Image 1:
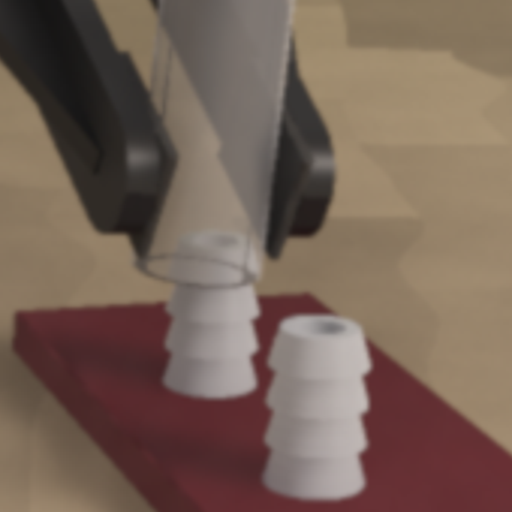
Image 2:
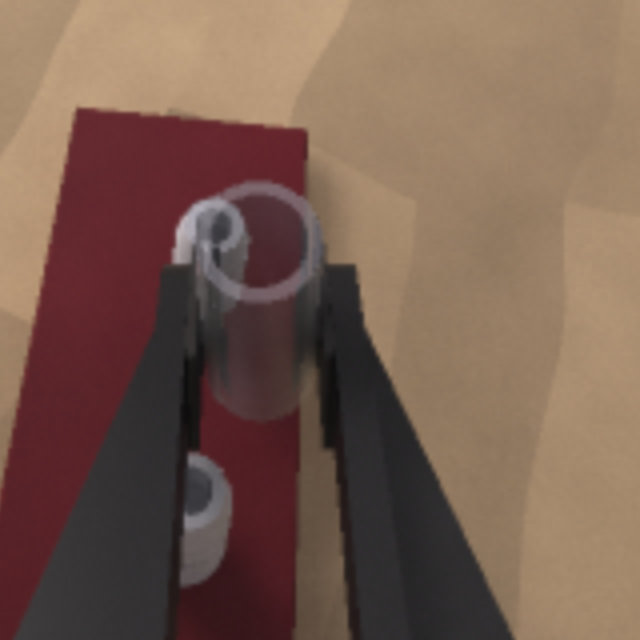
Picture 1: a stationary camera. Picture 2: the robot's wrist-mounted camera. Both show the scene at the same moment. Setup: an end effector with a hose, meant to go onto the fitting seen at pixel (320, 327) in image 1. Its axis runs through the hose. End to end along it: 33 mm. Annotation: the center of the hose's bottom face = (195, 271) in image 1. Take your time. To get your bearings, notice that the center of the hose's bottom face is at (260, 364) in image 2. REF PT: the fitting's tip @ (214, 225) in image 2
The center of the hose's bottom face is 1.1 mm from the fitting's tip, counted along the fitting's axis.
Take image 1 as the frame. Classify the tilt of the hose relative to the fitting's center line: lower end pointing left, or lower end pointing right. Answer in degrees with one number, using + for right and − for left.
-4
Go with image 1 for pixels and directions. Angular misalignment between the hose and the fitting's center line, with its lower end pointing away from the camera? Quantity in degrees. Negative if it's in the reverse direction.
-2
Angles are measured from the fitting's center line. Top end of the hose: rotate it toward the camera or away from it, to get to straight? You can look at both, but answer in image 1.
Toward
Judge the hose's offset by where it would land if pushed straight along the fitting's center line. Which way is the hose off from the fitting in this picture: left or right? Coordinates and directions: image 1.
left
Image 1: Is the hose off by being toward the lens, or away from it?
Away from the lens, 16 mm.
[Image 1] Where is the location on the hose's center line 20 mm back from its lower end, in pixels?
(215, 97)
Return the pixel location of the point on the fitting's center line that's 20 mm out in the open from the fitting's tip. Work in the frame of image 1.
(329, 146)
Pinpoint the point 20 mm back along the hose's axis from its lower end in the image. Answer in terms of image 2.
(259, 294)
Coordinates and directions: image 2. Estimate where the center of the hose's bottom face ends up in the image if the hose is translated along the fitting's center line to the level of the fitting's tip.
(259, 367)
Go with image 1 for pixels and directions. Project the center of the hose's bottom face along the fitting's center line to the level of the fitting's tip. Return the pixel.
(194, 280)
